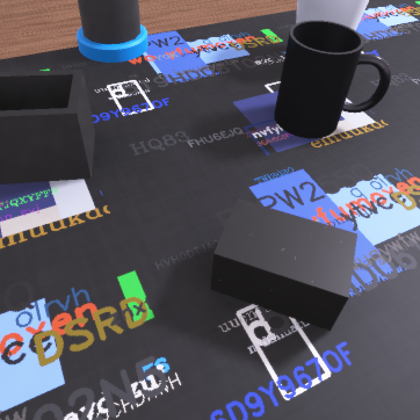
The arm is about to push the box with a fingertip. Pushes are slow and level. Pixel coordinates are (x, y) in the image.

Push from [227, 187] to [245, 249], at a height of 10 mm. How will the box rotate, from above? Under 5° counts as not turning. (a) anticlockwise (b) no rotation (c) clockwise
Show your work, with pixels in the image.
In the image, it goes mostly down.
The center of mass is at [282, 262]. Projected to the push's height, it's at [279, 272].
The push's line passes left of the center of mass.
Pushing down, left of the center of mass, turns it counterclockwise.
Answer: a
